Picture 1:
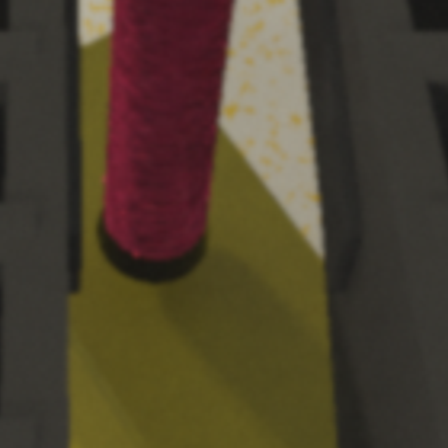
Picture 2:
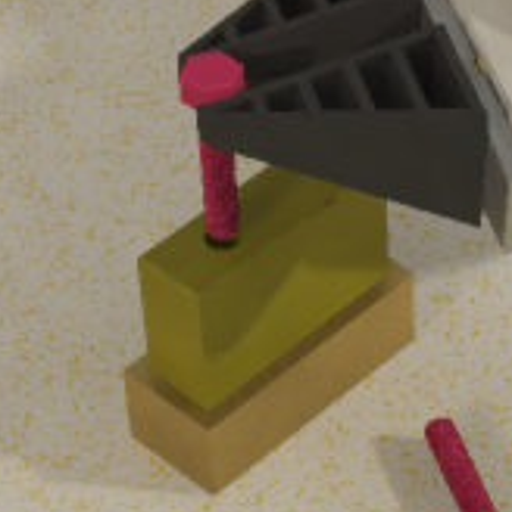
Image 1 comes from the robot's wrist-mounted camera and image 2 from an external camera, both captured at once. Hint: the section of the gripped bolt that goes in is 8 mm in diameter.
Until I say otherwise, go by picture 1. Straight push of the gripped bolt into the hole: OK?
Yes. It's lined up and straight, so slide it straight in.
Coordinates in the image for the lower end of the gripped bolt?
[155, 212]
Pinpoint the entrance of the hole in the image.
[153, 231]
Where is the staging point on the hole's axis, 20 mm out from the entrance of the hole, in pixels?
[166, 88]
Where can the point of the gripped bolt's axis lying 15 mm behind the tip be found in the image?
[164, 105]
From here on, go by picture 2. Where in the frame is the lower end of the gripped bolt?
[222, 227]
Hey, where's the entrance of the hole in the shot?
[222, 237]
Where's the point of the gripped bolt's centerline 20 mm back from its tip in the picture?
[217, 162]
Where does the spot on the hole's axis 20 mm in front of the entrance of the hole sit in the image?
[217, 172]
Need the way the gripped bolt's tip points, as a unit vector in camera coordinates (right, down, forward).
[0.01, 0.67, 0.74]
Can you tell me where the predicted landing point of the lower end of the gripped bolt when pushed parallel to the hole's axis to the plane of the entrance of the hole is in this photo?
[223, 237]
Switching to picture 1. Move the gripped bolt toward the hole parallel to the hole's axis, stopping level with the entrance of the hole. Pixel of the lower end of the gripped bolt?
[153, 233]
